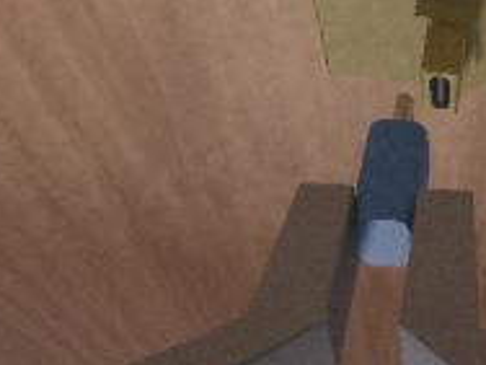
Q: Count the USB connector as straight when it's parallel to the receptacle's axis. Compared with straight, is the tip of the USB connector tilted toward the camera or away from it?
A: The tip is tilted 16° away from the camera.
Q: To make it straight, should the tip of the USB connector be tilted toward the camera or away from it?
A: The tip should be tilted 16° toward the camera.
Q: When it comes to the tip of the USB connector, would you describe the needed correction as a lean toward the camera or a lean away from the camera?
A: Toward
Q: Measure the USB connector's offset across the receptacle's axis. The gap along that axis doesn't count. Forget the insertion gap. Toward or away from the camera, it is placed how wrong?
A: Too much toward the camera
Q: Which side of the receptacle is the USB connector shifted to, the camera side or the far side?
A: The camera side, 3 mm.
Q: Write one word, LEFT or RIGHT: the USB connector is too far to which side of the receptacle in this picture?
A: LEFT
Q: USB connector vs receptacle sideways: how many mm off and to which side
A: 5 mm, left
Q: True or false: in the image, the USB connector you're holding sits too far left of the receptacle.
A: True
